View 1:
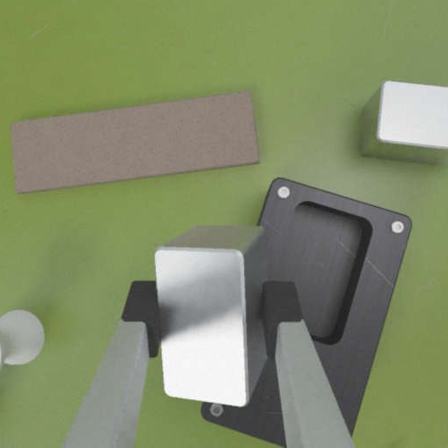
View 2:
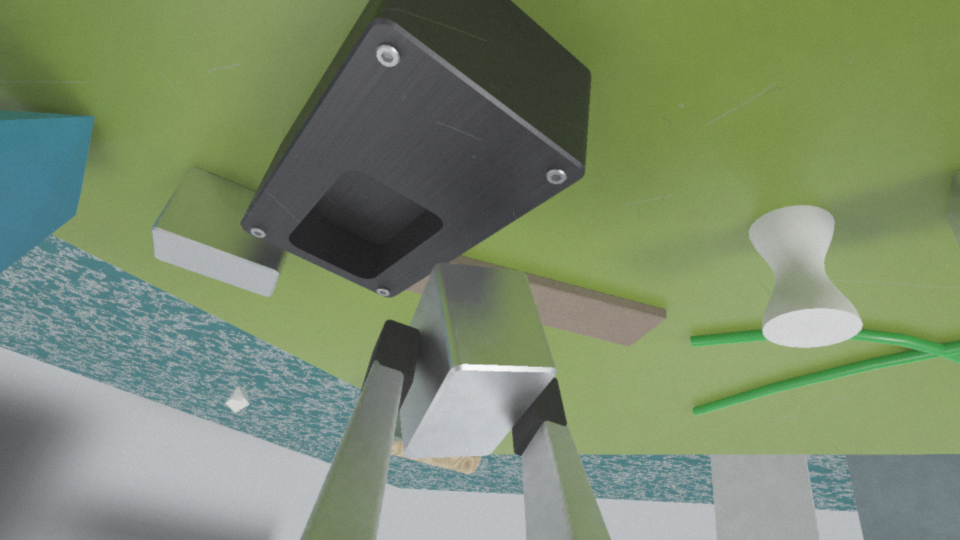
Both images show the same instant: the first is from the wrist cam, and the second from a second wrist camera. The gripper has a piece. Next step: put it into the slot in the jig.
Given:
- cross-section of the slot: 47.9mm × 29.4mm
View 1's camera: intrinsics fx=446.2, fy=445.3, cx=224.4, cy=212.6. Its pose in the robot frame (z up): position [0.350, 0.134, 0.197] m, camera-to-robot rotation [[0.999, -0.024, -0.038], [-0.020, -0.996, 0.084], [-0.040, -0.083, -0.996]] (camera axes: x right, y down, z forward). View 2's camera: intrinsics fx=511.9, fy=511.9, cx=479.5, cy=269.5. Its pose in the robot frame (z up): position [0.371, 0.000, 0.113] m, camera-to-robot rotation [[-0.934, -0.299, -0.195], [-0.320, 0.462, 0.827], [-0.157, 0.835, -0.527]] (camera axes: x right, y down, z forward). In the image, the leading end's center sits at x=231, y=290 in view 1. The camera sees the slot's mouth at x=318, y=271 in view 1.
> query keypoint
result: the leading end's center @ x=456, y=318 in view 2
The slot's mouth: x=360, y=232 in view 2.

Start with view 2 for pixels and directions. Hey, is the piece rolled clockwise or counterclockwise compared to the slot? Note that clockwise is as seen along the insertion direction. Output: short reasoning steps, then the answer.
Across its leading end, its midline runs from x=414, y=315 to x=495, y=321
Matched to the slot, that would run from x=420, y=307 to x=489, y=328
So it's rolled about 17° counterclockwise
Answer: Counterclockwise
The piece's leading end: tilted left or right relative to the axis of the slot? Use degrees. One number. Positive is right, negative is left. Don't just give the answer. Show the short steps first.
Leading end at x=456, y=318
20 mm back along its center line: x=468, y=384
If it were straight, that would be at x=441, y=389
The difference has a component of 22.6 px right
At about 4.04 px/mm, that's 22.6 / 4.04 = 5.6 mm
Its tail end leans asin(5.6 / 20) = 16° that way, so its leading end points left
Answer: -16
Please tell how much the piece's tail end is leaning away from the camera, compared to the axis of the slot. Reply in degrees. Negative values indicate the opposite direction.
-14
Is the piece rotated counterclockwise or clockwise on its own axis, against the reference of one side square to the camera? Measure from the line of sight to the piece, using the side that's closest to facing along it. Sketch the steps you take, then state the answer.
Across its leading end, its midline runs from x=414, y=315 to x=495, y=321
Square to the camera, that would run from x=414, y=326 to x=498, y=310
So it's rolled about 24° clockwise
Answer: Clockwise
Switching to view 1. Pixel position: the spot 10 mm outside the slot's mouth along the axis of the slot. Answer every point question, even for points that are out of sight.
x=323, y=273
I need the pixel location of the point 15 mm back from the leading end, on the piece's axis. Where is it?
x=217, y=307
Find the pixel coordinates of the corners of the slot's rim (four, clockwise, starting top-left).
x=298, y=197, x=376, y=221, x=338, y=348, x=260, y=323
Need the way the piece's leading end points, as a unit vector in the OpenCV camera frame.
[0.29, -0.18, 0.94]
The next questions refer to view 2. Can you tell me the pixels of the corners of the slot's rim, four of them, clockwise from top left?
x=349, y=164, x=450, y=222, x=368, y=282, x=283, y=241
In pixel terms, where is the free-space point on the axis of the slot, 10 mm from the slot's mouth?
x=350, y=262
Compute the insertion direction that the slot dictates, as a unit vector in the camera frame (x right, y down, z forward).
[0.16, -0.84, 0.53]
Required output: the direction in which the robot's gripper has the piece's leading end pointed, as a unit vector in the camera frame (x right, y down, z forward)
[-0.18, -0.74, 0.65]
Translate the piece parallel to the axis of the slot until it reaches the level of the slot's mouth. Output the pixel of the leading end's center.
x=468, y=258
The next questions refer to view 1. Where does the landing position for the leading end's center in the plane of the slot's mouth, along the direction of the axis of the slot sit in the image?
x=232, y=285
